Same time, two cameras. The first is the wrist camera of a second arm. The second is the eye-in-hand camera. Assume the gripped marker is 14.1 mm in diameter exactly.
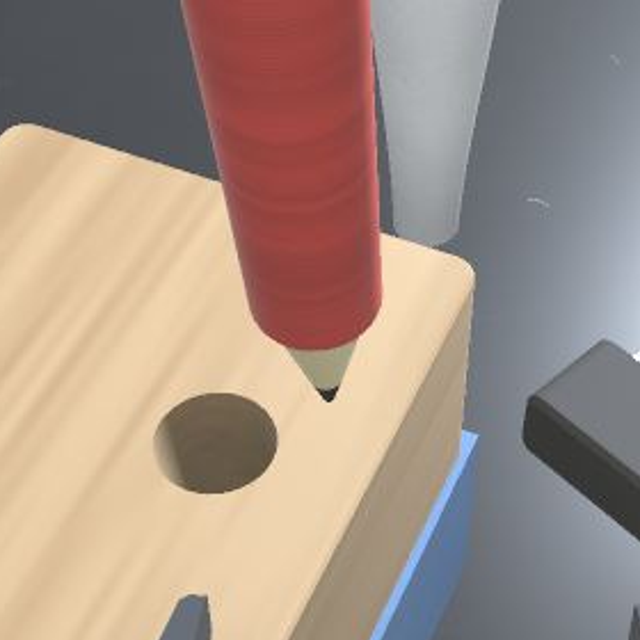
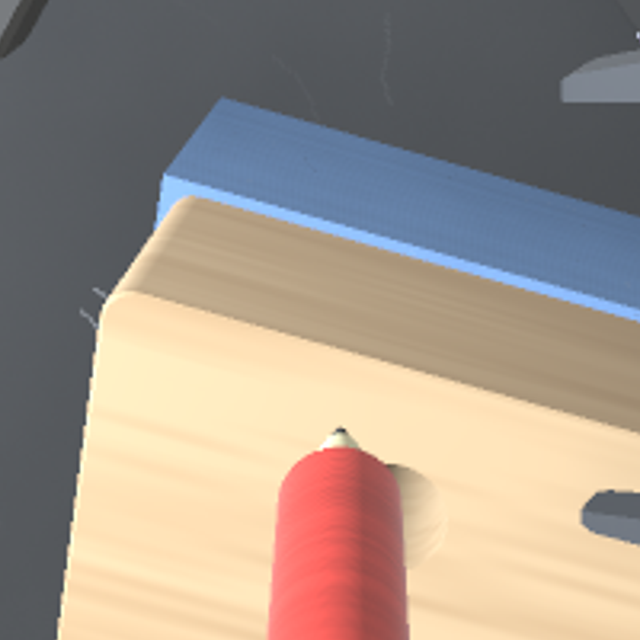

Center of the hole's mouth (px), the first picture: (215, 442)
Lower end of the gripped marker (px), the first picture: (328, 397)
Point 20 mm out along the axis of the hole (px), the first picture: (189, 329)
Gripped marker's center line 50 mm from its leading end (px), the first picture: (284, 58)
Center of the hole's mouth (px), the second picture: (388, 519)
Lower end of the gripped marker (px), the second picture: (340, 433)
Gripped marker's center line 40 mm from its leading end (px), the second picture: (338, 592)
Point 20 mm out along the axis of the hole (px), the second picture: (370, 594)
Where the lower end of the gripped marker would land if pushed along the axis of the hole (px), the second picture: (345, 418)
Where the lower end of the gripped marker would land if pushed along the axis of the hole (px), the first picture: (330, 419)
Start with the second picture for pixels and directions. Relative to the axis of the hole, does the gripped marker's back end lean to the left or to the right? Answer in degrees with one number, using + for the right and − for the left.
7
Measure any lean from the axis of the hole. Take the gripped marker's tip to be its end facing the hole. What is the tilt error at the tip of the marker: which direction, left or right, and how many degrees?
Left, 7°
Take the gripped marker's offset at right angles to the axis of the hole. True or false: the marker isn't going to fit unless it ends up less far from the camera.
False
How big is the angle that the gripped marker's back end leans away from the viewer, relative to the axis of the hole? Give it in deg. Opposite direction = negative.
-2
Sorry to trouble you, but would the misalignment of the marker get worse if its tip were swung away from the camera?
Yes
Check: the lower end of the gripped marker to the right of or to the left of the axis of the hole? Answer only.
Left
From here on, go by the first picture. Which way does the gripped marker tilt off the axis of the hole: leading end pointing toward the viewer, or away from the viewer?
Away
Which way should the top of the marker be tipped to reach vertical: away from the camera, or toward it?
away
